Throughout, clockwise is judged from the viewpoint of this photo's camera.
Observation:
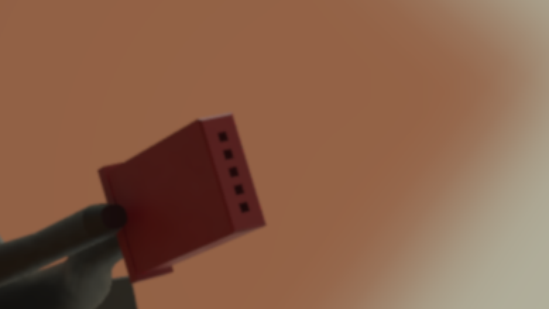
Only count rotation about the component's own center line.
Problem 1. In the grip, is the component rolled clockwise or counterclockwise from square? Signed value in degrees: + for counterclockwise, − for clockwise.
5
